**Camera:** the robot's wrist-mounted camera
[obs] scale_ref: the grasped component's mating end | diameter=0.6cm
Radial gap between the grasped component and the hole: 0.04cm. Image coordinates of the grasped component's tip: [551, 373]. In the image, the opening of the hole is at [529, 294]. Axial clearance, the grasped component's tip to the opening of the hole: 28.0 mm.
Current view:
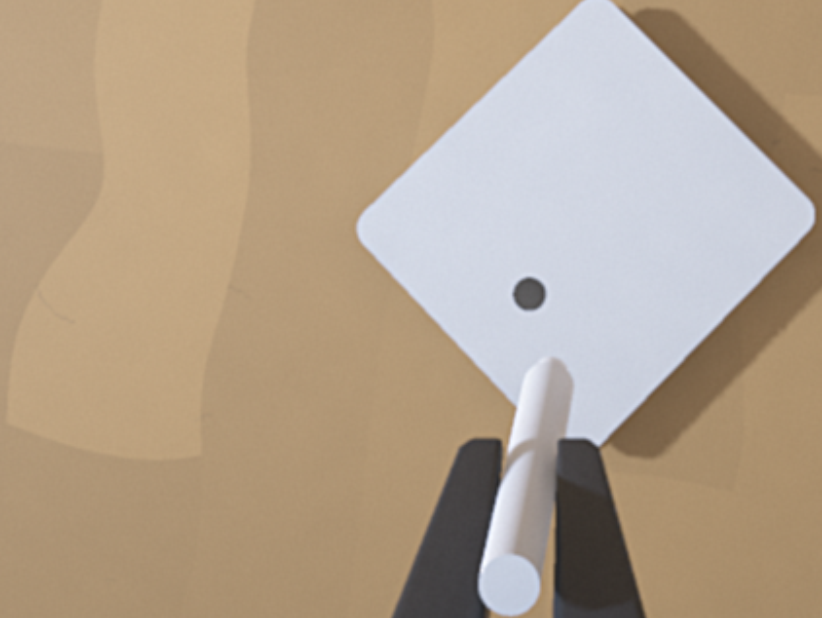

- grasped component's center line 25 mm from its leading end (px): [539, 431]
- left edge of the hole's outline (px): [512, 294]
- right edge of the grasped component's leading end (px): [569, 374]
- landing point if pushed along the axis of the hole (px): [554, 343]
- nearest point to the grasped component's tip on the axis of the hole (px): [521, 314]

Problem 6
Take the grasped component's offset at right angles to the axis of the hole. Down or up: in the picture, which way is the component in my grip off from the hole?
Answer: down

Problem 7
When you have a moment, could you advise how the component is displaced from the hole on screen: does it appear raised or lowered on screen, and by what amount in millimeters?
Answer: Lowered, 9.8 mm

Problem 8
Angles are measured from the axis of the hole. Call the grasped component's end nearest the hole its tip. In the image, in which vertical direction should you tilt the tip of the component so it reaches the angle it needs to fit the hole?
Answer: Down

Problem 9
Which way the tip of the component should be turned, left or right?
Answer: It should be turned to the left.

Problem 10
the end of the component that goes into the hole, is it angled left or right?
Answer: right

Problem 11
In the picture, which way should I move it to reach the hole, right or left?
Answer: left

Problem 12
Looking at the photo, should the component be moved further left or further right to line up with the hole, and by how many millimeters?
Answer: Further left, 5.1 mm
